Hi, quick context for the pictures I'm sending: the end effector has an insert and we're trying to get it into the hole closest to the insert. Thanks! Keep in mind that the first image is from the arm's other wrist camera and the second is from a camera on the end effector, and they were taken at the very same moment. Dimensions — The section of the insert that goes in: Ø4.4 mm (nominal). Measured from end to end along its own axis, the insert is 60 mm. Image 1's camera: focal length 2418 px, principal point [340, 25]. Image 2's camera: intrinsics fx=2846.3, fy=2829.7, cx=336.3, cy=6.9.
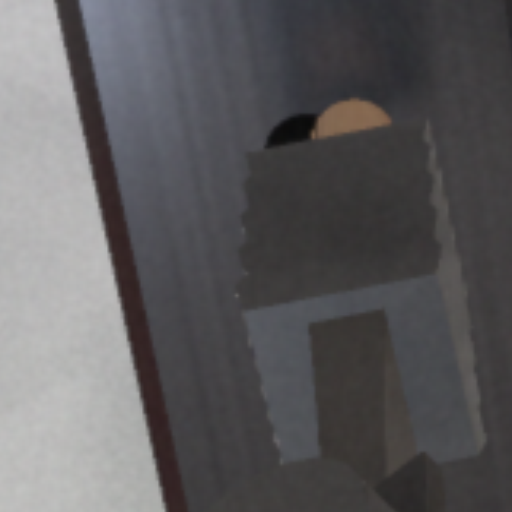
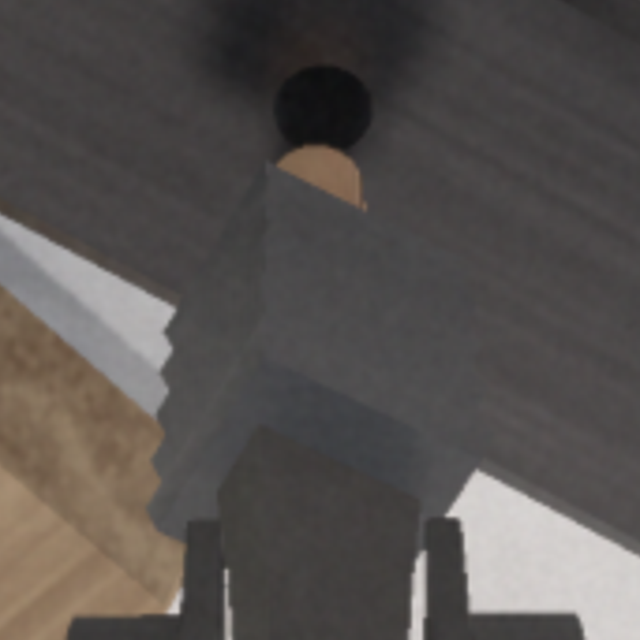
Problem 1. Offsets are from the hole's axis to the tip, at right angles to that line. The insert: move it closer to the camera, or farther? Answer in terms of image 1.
Farther
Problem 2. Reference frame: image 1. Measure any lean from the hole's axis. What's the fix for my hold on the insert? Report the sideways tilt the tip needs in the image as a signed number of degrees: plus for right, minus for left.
-1.8°
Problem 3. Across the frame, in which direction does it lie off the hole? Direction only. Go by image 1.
right
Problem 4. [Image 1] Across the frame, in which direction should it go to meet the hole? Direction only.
left
